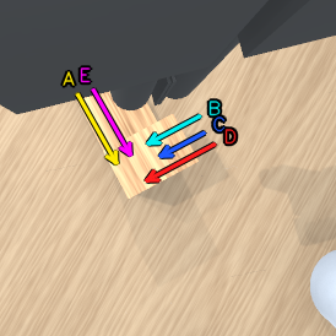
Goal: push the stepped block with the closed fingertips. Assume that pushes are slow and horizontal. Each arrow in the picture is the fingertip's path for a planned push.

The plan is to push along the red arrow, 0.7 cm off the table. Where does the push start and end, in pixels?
From (214, 144) to (147, 180)

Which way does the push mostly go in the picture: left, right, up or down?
left

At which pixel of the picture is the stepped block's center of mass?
(138, 146)

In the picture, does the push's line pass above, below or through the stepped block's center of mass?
Below it

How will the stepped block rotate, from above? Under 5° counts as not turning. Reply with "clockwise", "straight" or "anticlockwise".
clockwise
